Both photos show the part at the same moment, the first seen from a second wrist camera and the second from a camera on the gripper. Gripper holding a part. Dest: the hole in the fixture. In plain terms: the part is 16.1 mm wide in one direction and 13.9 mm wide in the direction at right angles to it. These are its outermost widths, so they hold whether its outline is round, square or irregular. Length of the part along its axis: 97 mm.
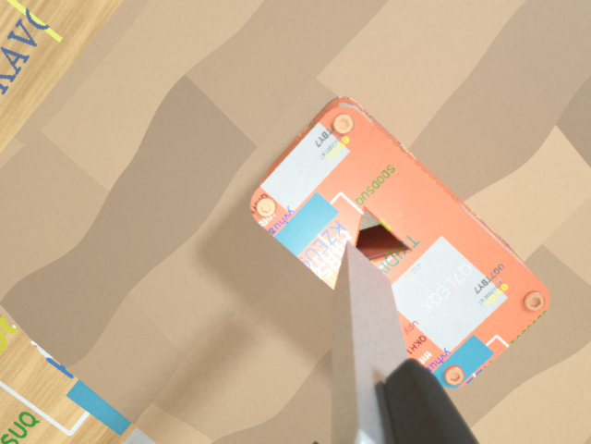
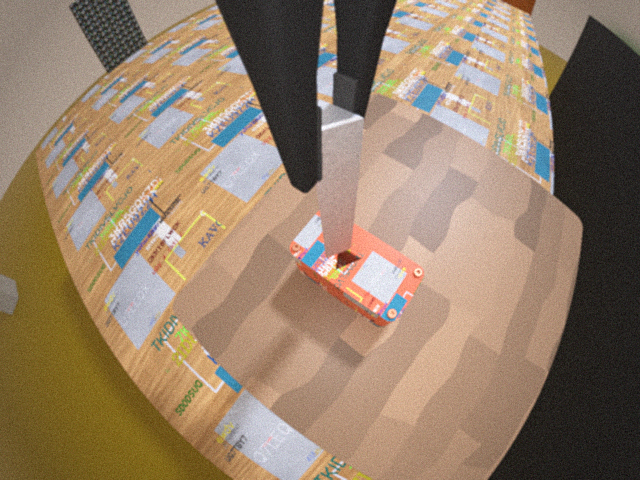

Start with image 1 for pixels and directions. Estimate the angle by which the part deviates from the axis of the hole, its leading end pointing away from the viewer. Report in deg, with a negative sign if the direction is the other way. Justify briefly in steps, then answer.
If it were straight, the part would be seen about 18° from end-on
It's seen about 18° from end-on
Its rear end leans 18 - 18 = 0°
Final answer: 0

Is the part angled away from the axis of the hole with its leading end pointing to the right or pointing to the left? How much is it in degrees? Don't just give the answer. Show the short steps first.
Leading end at (356, 270)
50 mm back along its center line: (363, 347)
If it were straight, that would be at (362, 346)
The difference has a component of 0.8 px to the right
At about 5.01 px/mm, that's 0.8 / 5.01 = 0.2 mm
Its rear end leans asin(0.2 / 50) = 0° that way
Final answer: 0°

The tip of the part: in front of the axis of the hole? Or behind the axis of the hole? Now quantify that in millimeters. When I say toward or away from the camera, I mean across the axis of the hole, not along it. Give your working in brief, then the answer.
Image 1: leading end at (356, 270), hole at (374, 242)
Image 2: leading end at (335, 247), hole at (344, 257)
Let g be the gap along the axis, d the offset away from image 1's camera, and s the offset to the right in image 1
s ≈ -6.3 mm
In image 1 it looks 6.5 mm out along the axis: 0.27 g + 0.96 d + 0.05 s = 6.5
In image 2 it looks 5.8 mm out along the axis: 0.34 g - 0.89 d + 0.31 s = 5.8
Solving: g = 23.8 mm, d = 0.4 mm
Final answer: 0.4 mm behind

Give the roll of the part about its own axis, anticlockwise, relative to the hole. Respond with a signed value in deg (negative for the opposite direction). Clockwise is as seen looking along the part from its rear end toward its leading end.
-1
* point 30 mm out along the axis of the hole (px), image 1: (380, 272)
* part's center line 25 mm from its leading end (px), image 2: (334, 228)
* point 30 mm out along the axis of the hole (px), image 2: (345, 239)
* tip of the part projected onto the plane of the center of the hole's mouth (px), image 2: (336, 260)
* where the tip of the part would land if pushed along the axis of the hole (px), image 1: (354, 246)
